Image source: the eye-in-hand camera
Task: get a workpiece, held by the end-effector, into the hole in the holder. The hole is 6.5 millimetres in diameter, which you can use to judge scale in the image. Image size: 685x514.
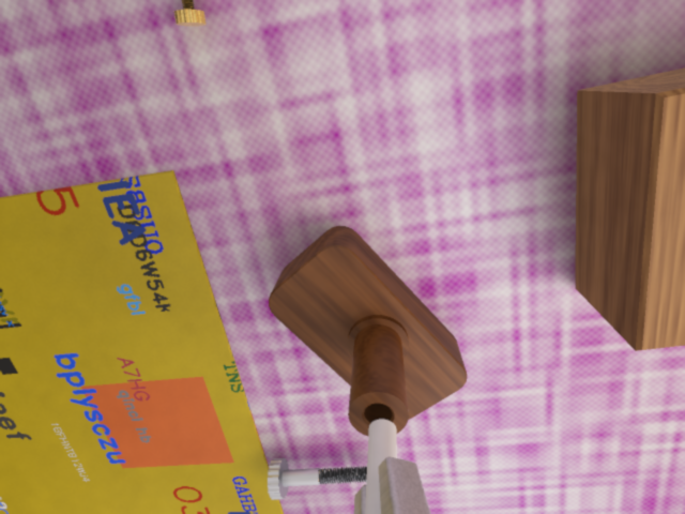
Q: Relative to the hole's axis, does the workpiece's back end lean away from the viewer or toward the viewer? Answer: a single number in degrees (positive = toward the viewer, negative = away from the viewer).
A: -3
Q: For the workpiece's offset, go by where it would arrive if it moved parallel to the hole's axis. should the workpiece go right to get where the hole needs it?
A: no
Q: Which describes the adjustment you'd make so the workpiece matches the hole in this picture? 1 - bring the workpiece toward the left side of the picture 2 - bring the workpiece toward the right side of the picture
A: 1
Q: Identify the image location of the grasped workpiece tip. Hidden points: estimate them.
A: [382, 429]
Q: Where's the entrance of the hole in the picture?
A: [378, 415]
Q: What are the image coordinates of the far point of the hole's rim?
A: [378, 426]
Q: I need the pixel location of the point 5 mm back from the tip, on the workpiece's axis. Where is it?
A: [382, 448]
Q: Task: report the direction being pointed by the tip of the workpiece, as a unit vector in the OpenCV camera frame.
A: [0.10, -0.44, 0.89]
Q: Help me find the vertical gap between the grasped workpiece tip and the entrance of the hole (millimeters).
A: 3.5 mm
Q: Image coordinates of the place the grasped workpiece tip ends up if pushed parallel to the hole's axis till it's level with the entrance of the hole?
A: [382, 417]
